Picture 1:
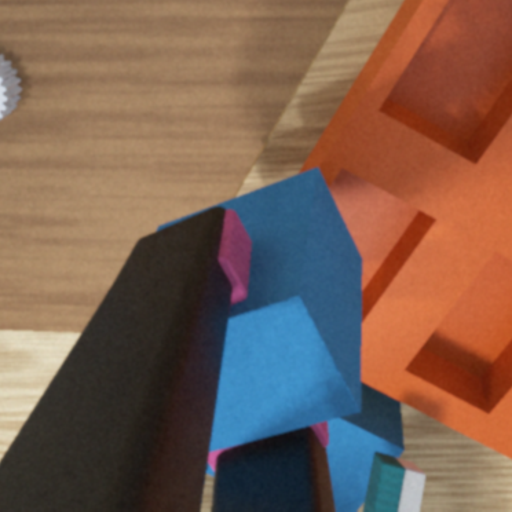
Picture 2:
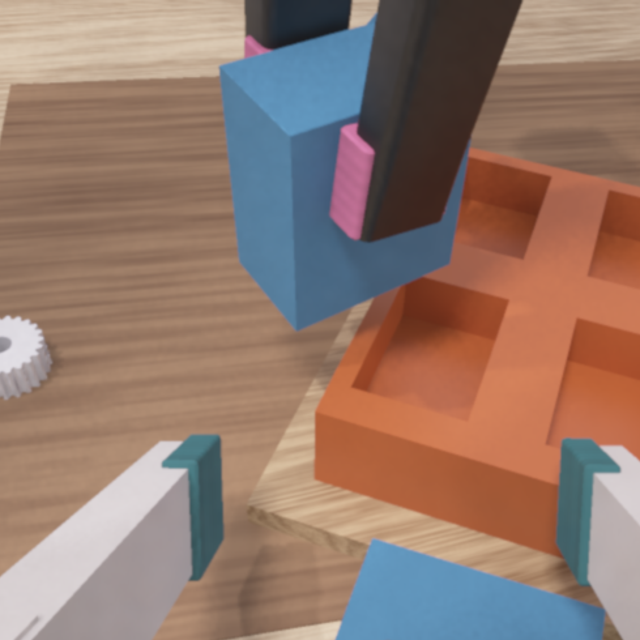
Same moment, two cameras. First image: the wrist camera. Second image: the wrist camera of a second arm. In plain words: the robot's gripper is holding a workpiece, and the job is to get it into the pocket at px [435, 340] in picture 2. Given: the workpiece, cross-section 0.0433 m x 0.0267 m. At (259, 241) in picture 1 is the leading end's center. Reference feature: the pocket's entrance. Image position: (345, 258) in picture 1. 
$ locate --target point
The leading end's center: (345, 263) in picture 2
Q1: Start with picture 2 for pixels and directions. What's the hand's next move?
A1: Tilt the workpiece's rear end 3° to the far side, pivoting on its leading end. Roll it 37° counterclockwise, as seen from its rear end. Move the workpiece 24 mm right and 7 mm to the near side. Then guide it straight in.
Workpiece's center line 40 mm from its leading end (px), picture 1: (230, 351)
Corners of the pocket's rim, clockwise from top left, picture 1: (341, 167), (436, 219), (349, 341), (260, 295)
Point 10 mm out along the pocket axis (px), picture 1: (345, 278)
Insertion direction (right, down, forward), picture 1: [0.10, -0.34, 0.94]
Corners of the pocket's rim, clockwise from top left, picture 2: (407, 272), (509, 299), (467, 421), (350, 387)
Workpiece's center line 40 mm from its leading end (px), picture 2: (350, 115)
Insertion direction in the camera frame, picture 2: [-0.06, 0.66, 0.74]
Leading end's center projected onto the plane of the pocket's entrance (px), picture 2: (343, 312)
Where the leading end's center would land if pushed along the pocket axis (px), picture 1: (267, 212)
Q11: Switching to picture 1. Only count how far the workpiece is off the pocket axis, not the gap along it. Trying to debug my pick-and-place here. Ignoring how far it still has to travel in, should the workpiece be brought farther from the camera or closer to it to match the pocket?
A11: Farther
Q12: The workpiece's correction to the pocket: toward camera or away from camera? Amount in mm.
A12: Away from camera, 10 mm.
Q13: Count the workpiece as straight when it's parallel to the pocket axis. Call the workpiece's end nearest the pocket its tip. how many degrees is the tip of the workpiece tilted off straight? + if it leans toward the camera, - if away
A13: +3°
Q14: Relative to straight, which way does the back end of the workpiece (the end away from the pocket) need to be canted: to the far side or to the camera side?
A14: Camera side
